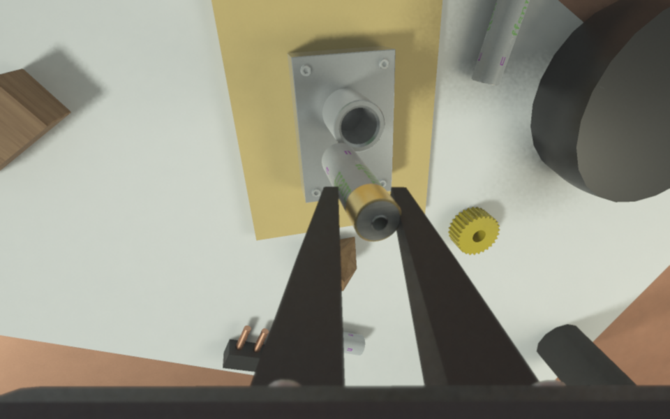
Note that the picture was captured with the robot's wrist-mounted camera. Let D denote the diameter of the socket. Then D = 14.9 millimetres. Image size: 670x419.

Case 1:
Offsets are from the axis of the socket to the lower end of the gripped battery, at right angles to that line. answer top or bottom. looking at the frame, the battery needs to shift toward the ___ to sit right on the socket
top
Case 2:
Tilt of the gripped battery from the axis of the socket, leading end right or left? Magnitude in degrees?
left, 1°
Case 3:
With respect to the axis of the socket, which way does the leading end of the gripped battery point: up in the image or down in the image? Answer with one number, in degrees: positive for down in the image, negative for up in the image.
0
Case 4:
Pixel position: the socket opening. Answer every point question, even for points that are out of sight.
(359, 127)
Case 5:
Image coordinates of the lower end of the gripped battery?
(338, 159)
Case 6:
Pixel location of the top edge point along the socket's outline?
(360, 108)
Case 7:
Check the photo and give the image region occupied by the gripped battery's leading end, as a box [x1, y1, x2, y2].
[321, 142, 355, 176]
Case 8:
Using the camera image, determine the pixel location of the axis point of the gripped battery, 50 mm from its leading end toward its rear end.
(378, 221)
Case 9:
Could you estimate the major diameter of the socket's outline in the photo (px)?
38 px
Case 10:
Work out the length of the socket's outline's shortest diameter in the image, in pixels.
35 px
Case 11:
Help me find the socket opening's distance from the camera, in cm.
14.8 cm
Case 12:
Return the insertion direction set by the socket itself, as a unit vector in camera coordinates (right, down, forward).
[-0.21, -0.47, 0.86]
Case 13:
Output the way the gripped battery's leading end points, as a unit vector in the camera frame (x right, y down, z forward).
[-0.22, -0.47, 0.86]
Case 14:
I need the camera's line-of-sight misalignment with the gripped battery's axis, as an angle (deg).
24°
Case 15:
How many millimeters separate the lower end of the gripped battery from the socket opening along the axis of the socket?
2.4 mm
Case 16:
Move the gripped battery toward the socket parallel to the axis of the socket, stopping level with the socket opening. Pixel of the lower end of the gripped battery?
(337, 157)
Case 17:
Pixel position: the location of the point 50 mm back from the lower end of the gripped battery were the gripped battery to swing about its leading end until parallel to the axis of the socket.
(377, 221)
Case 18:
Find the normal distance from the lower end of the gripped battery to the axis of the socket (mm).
15.1 mm
